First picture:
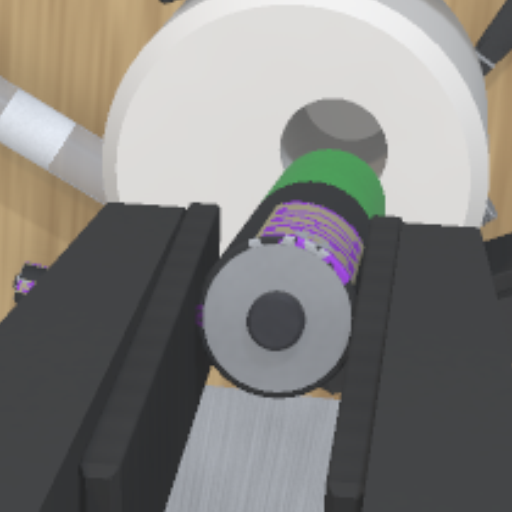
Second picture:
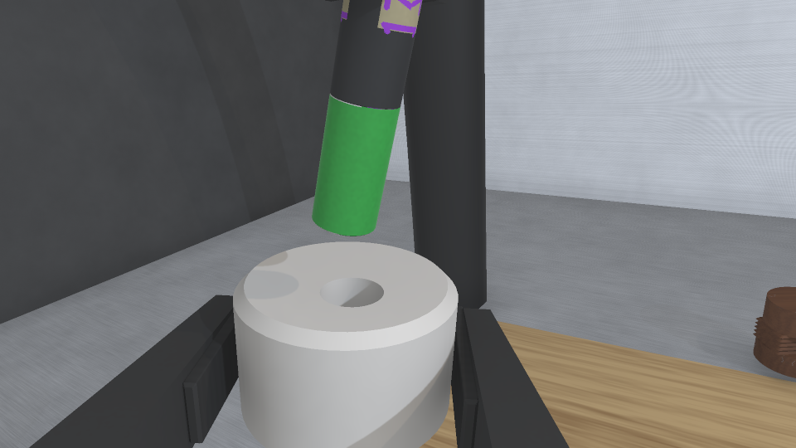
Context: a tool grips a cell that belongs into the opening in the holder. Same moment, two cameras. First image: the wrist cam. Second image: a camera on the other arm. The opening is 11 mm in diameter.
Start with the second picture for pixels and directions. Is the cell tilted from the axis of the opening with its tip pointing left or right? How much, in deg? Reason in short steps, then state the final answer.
Tip at [343, 222]
30 mm back along its center line: [377, 29]
If it were straight, that would be at [344, 25]
The difference has a component of 33.1 px right
At about 7.11 px/mm, that's 33.1 / 7.11 = 4.7 mm
Its back end leans asin(4.7 / 30) = 9° that way, so its tip points left
=> left, 9 degrees

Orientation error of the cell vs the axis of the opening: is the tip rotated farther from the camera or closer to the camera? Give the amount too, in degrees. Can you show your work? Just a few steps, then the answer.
If it were straight, the cell would be seen about 71° from end-on
It's seen about 65° from end-on
Its back end leans 71 - 65 = 6° closer to the camera, so its tip points farther from the camera
=> farther, 6 degrees
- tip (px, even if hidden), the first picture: [329, 204]
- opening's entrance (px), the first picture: [333, 150]
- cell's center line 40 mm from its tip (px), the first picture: [283, 303]
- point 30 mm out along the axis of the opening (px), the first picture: [299, 264]
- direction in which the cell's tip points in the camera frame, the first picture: [0.03, -0.02, 1.00]
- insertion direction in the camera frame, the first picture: [0.05, -0.21, 0.98]
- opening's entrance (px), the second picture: [352, 291]
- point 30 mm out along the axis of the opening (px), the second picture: [353, 114]
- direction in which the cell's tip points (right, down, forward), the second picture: [-0.20, 0.89, 0.41]
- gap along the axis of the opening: 12.6 mm
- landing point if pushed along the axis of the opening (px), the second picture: [343, 291]
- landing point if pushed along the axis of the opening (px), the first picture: [341, 162]

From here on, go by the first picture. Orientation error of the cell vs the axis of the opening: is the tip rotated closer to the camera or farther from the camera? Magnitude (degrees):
farther, 11 degrees

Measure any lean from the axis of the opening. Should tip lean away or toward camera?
toward

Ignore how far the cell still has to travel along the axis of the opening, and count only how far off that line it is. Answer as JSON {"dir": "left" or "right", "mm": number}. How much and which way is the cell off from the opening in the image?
{"dir": "right", "mm": 1.1}

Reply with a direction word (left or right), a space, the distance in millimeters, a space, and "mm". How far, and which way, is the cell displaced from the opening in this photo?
right 1.1 mm
